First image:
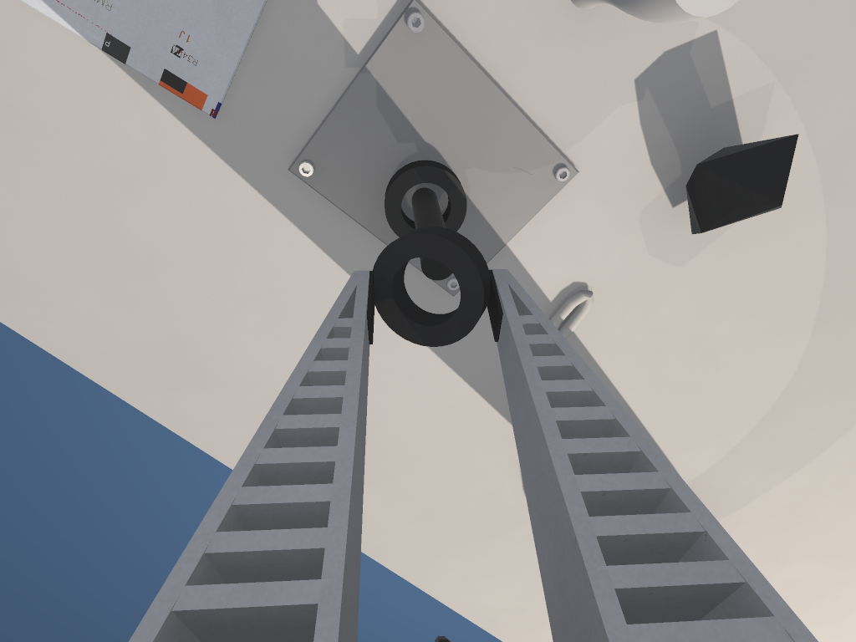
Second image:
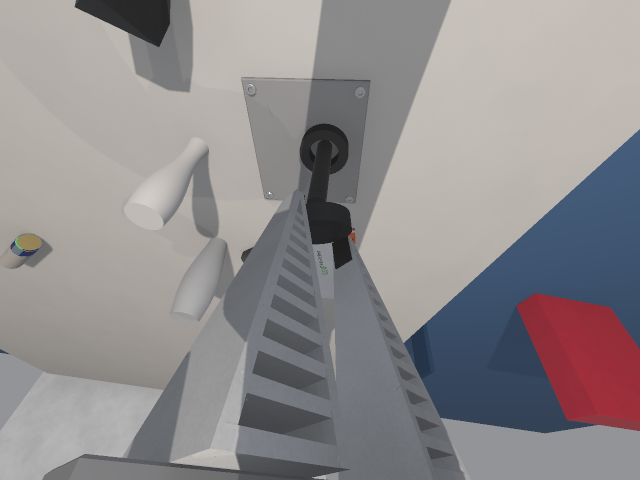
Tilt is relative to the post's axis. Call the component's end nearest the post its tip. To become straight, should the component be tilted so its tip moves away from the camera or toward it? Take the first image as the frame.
It should be tilted so its tip moves toward the camera.
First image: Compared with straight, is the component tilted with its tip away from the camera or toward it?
It's tilted with its tip away from the camera.
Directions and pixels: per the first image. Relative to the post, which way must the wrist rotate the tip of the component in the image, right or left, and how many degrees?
Left, 21 degrees
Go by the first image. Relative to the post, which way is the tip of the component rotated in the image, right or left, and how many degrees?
Right, 21 degrees
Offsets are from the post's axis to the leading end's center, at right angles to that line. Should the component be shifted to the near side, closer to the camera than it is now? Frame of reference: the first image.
Yes
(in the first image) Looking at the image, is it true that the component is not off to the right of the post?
Yes
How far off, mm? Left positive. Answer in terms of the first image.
1.8 mm
